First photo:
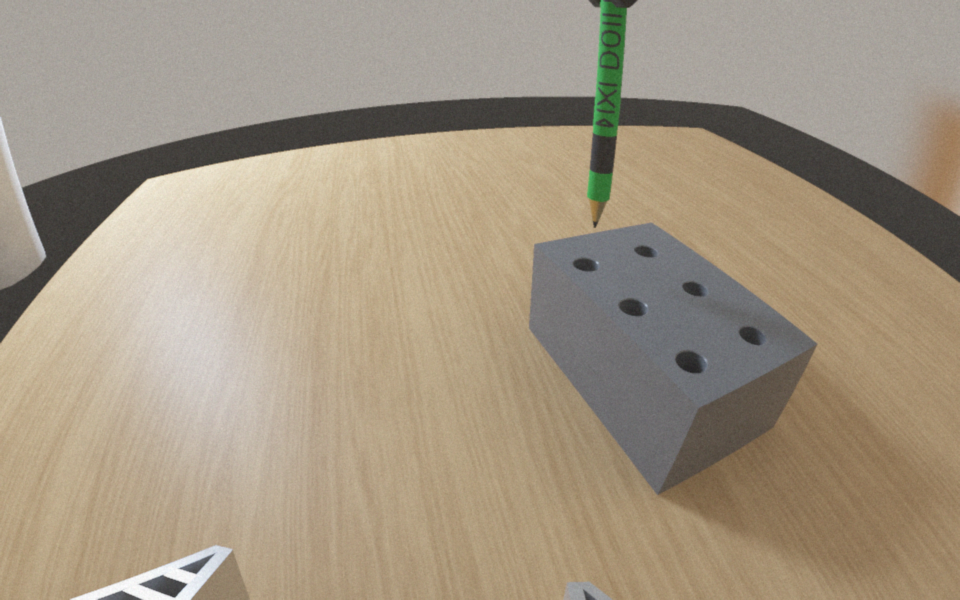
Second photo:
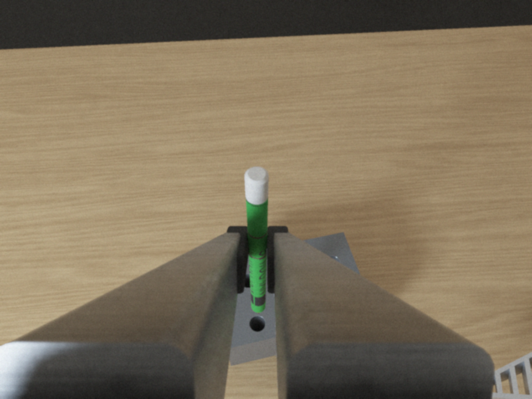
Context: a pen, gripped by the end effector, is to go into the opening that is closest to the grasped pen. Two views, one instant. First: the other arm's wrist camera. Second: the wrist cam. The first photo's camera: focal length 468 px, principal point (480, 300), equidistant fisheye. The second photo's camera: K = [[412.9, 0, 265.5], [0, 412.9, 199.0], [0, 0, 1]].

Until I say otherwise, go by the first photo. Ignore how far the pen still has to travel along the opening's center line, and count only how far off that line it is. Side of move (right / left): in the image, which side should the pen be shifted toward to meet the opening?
Left

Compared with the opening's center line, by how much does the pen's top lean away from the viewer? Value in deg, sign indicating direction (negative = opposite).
0
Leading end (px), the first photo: (594, 227)
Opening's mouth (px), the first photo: (586, 264)
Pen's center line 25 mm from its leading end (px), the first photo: (602, 155)
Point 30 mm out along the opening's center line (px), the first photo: (595, 182)
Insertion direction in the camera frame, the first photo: [0.01, 0.82, 0.57]
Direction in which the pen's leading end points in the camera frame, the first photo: [0.01, 0.82, 0.57]
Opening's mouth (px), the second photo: (257, 323)
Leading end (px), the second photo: (258, 312)
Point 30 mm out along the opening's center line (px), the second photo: (256, 304)
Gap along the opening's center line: 14 mm
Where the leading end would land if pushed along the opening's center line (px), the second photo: (258, 321)
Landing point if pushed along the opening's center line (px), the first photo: (590, 265)
